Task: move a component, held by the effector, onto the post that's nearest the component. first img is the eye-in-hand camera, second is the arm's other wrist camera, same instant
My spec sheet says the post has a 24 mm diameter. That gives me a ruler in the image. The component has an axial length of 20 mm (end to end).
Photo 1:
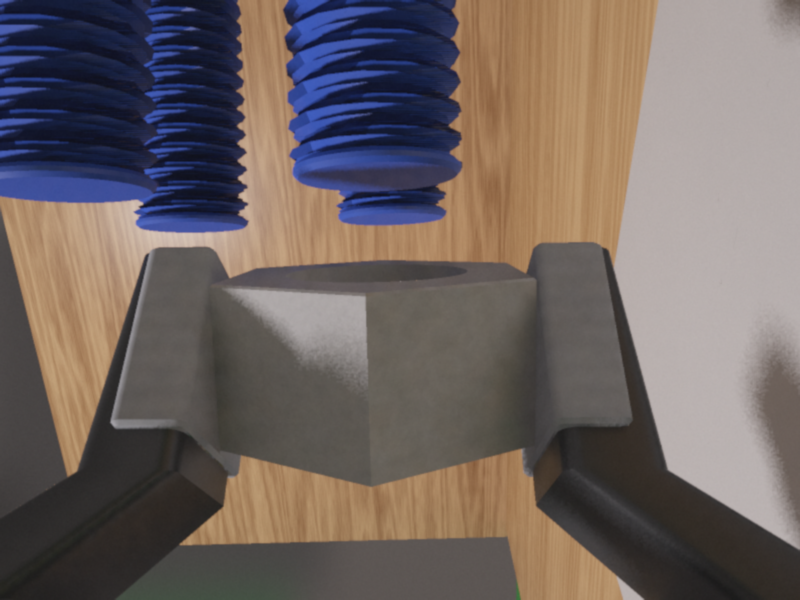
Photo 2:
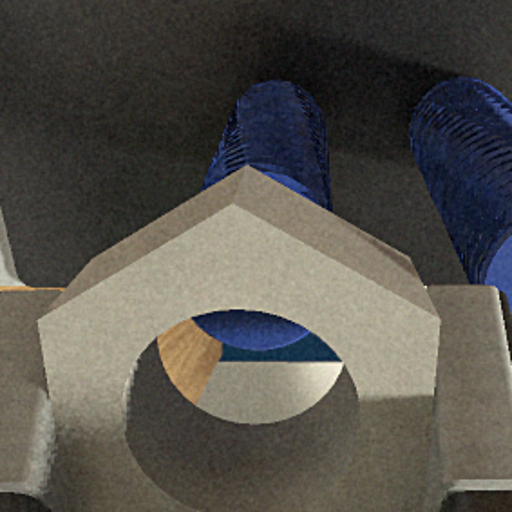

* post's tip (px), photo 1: (377,178)
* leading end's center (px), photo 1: (377,272)
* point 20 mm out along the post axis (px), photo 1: (383,324)
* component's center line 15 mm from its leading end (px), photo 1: (380,380)
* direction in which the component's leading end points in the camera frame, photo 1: [-0.02, -0.99, -0.14]
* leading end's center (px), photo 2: (252,341)
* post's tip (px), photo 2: (254,283)
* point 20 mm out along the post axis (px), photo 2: (243,358)
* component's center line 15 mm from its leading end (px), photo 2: (244,396)
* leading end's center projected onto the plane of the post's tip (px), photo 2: (258,295)
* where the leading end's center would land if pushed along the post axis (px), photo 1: (373,176)
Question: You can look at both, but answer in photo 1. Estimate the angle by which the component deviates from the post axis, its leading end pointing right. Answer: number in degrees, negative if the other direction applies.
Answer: 1
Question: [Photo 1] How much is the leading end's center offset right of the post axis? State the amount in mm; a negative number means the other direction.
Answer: -0.6
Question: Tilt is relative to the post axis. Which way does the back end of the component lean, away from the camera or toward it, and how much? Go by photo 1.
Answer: Away from the camera, 7 degrees.
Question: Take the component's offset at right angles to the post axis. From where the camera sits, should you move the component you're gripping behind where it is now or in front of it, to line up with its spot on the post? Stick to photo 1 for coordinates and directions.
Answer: Behind
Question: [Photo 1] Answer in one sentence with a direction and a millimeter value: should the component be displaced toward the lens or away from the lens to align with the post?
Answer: It should be displaced 1.8 mm away from the lens.
